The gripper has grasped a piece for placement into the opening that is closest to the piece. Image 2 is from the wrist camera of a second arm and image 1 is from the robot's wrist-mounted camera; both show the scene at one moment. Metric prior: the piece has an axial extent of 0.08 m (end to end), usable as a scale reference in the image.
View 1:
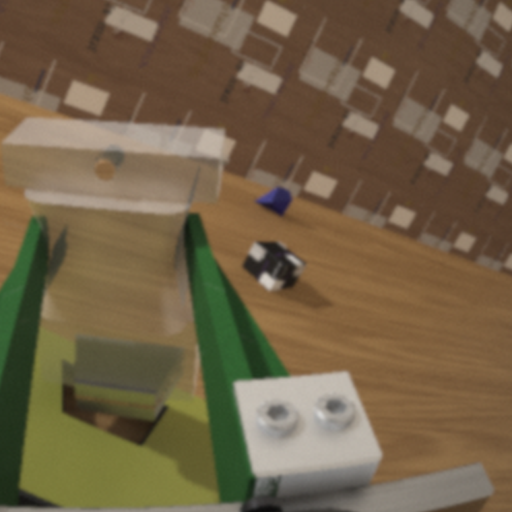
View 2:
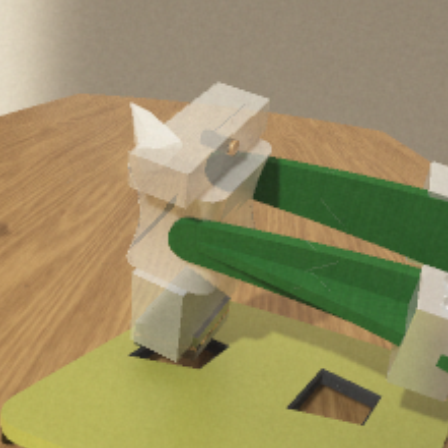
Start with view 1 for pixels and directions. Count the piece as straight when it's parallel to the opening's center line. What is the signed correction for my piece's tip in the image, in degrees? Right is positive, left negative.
-21°
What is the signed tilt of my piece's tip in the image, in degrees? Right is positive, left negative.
21°
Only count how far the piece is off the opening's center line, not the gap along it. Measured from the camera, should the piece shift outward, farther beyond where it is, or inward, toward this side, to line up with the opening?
Inward
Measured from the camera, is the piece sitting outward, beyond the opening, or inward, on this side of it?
Outward
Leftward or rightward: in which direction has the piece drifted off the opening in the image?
Rightward
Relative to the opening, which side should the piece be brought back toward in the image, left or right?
Left
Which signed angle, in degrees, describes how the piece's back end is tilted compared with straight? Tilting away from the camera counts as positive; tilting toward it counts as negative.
-14°
